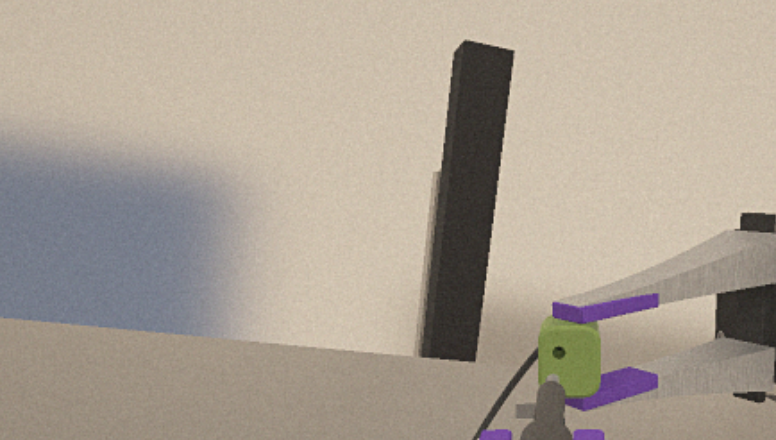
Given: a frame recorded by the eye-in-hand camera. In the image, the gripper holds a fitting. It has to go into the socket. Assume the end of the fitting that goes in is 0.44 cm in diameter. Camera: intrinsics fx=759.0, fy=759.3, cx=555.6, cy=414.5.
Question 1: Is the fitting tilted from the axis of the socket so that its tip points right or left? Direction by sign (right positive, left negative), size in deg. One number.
0

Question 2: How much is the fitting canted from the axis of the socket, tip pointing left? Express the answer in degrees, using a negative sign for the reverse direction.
0

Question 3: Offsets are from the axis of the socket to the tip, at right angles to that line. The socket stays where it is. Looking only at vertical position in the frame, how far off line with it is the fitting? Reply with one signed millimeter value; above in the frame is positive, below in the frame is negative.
+5.3 mm

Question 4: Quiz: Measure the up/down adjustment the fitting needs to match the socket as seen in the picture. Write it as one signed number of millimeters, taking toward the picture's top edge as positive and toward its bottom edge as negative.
-5.3 mm
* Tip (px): (552, 380)
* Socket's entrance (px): (559, 352)
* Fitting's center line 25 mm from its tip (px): (550, 405)
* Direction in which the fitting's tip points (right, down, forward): [0.02, -0.32, 0.95]
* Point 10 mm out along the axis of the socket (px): (558, 359)
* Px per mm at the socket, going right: 2.6

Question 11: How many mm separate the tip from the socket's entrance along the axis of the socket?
Can't tell exactly when looking along the axis: roughly 44 to 74 mm. A look from the side would help.
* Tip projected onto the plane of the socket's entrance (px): (557, 339)
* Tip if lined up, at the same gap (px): (554, 397)
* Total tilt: 0°
